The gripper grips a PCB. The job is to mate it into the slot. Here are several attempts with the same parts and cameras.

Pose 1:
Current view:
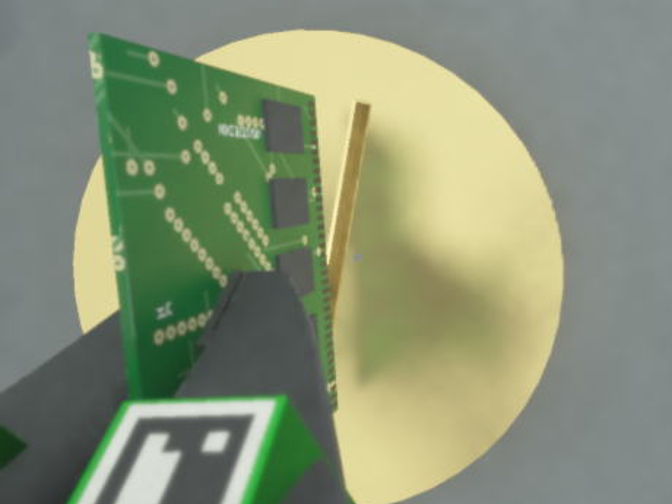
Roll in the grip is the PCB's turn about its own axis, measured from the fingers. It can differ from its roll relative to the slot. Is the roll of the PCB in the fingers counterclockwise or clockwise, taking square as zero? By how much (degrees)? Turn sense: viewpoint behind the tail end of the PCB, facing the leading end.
0 deg
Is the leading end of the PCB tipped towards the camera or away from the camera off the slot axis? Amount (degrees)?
Towards, 1 deg
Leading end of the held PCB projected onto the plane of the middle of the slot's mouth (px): (339, 253)

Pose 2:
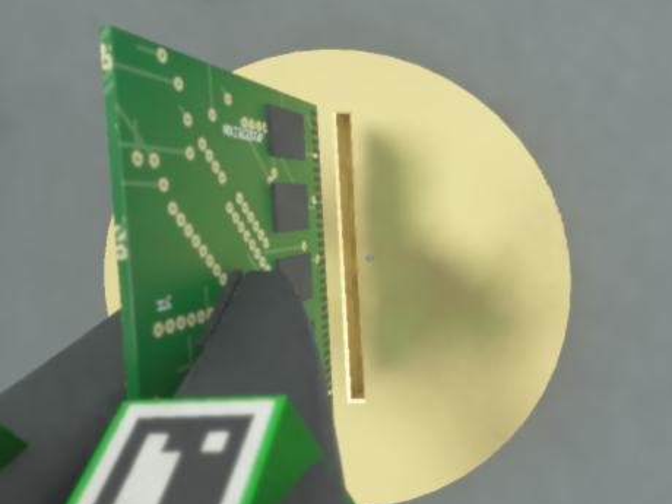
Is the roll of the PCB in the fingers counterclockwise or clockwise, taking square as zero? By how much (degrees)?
0 deg
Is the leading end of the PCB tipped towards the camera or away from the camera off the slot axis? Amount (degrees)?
0 deg
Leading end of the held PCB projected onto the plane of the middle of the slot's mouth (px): (349, 258)

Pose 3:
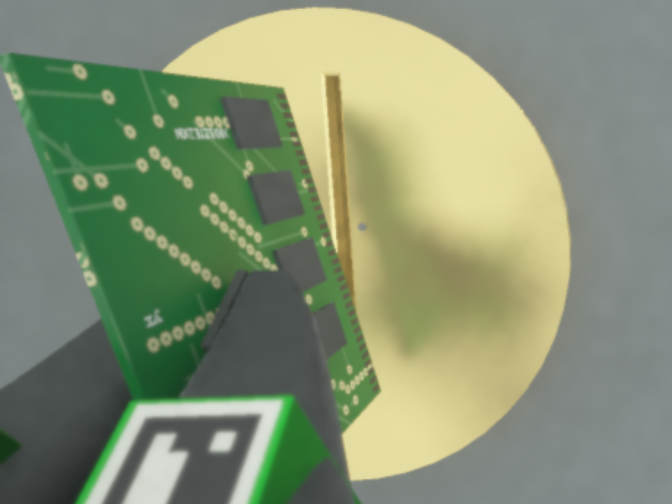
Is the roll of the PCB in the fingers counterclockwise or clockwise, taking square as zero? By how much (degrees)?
Counterclockwise, 13 deg
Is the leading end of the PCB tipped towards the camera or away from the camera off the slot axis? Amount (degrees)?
Towards, 3 deg
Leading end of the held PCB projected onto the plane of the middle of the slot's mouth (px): (353, 240)

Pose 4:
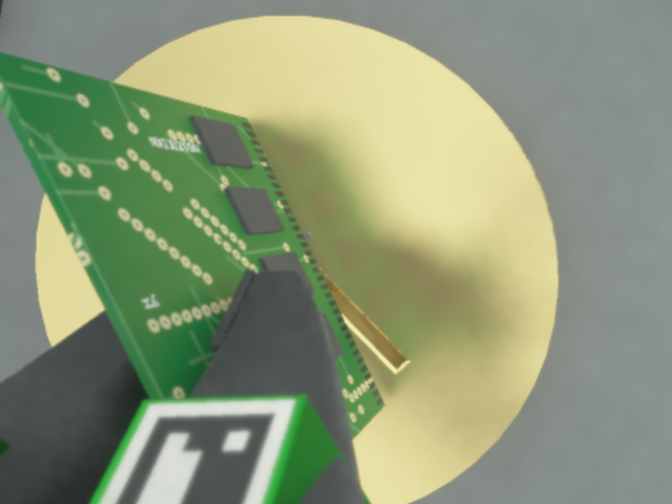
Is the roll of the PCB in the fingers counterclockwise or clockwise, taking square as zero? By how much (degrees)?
Counterclockwise, 23 deg
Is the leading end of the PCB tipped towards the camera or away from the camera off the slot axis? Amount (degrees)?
0 deg
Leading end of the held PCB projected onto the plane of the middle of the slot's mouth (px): (317, 264)
